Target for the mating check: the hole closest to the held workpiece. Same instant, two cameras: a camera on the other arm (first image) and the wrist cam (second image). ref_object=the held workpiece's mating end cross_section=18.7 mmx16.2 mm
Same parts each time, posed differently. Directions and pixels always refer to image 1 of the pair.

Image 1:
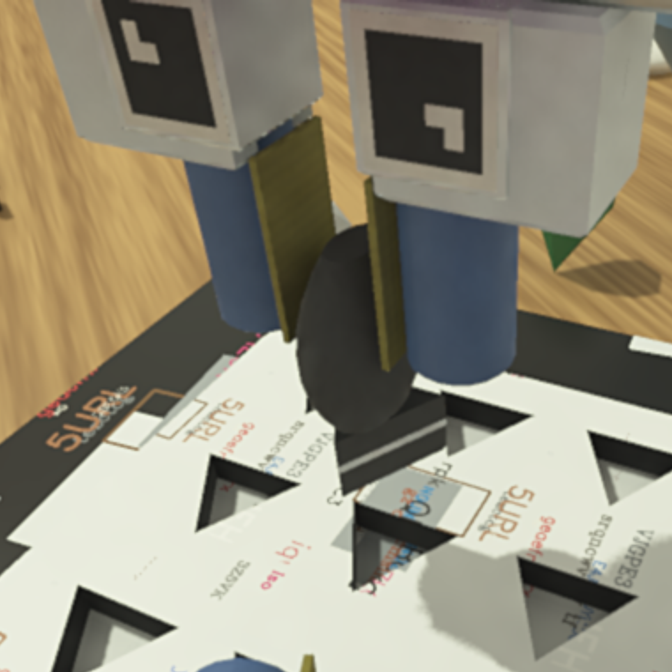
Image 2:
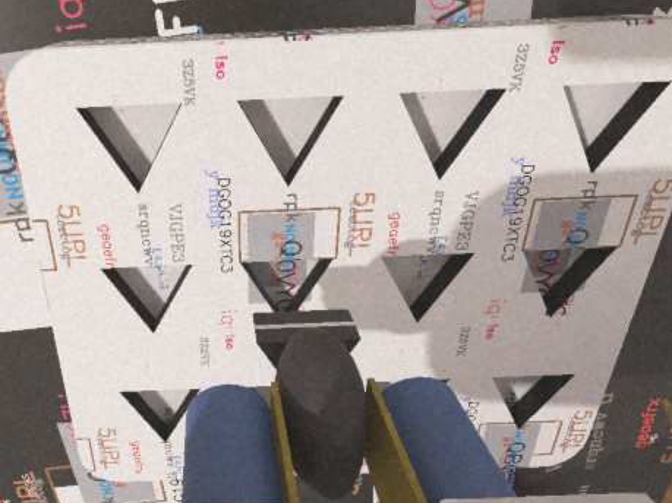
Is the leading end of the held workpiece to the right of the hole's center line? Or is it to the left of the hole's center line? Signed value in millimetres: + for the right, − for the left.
0.0

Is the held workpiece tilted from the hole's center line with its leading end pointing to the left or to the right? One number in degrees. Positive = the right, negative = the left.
0.0

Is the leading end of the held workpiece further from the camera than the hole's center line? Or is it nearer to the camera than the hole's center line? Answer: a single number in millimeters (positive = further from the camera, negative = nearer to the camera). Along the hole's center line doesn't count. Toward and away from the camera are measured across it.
0.0
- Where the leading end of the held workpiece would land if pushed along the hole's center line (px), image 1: (387, 541)
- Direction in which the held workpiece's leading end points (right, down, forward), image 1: [0.03, 0.72, 0.69]

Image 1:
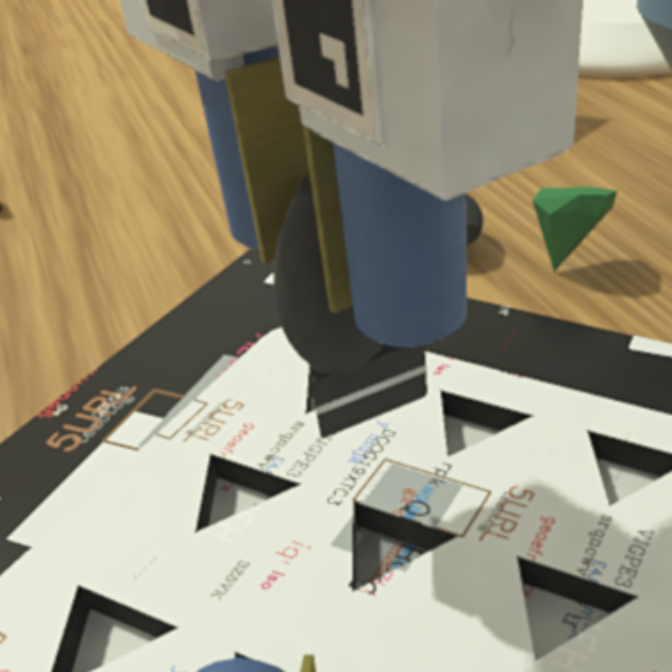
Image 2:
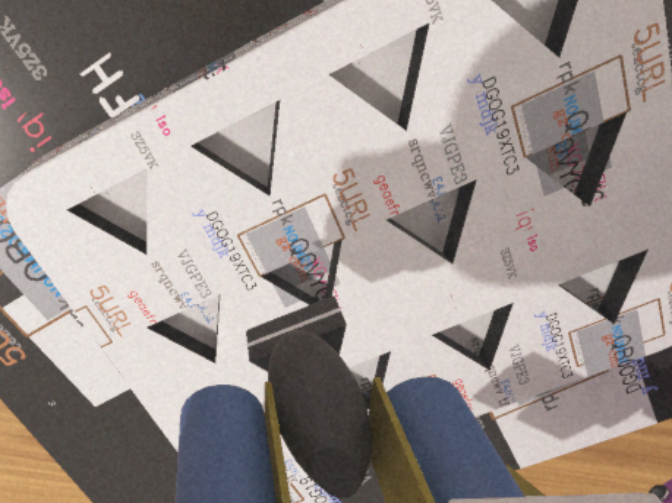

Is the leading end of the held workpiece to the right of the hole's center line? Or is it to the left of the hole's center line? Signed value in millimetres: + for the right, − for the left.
-1.9

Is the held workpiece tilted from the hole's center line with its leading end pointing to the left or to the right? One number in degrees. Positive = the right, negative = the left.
0.0

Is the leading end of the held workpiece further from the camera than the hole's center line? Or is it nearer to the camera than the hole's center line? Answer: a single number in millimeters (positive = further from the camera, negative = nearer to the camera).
6.6
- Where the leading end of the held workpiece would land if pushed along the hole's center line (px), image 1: (374, 515)
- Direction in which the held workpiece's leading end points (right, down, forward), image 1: [0.03, 0.72, 0.69]

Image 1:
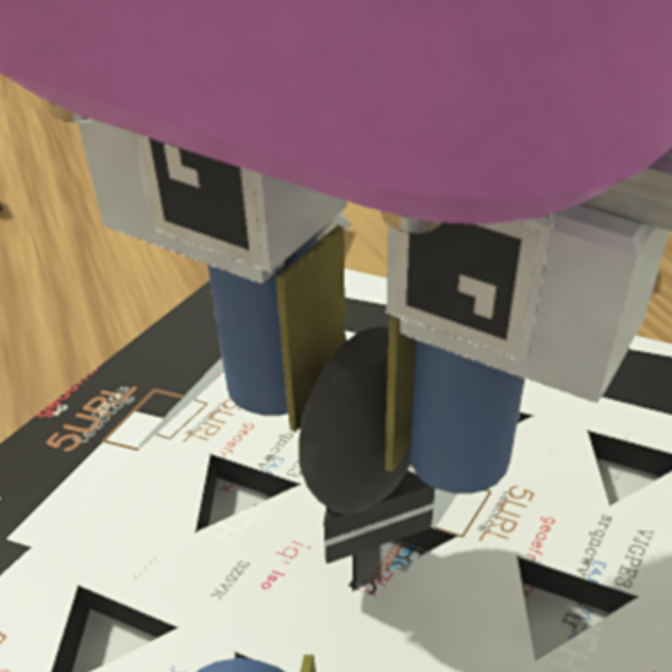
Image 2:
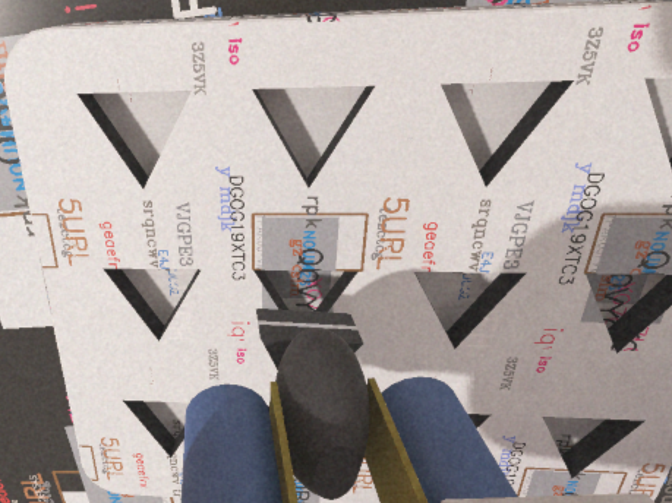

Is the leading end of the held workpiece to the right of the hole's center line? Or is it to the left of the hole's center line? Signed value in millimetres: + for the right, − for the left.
-3.2

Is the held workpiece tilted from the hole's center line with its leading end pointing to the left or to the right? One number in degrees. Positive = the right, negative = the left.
-5.2

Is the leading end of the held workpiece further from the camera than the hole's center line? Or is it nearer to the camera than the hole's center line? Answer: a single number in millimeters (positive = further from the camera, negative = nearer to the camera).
-2.5
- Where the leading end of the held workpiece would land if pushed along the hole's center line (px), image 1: (370, 554)
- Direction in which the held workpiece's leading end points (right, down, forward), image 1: [-0.07, 0.68, 0.73]
